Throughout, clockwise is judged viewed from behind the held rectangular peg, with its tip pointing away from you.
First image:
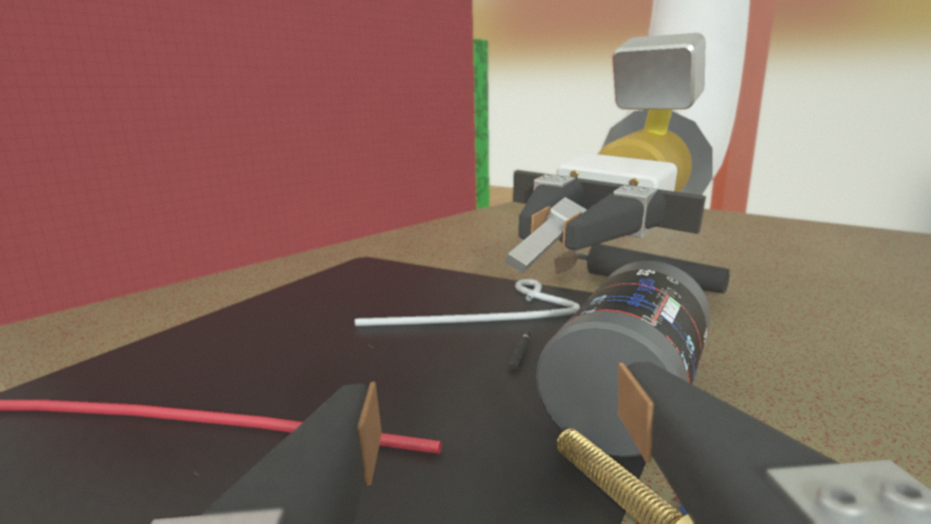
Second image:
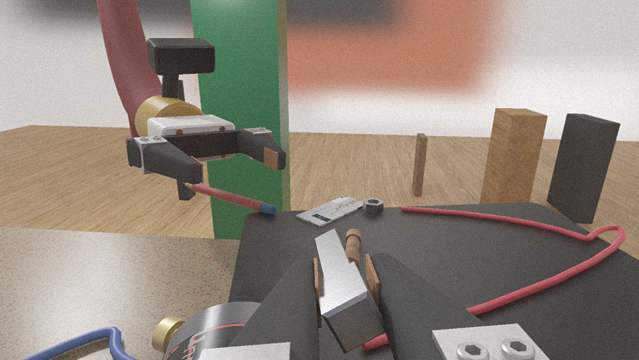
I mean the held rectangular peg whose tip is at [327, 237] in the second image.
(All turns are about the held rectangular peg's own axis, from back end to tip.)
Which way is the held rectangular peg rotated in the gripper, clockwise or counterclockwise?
Counterclockwise
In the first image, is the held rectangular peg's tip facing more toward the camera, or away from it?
Toward
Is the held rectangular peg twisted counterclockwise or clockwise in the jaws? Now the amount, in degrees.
23° counterclockwise
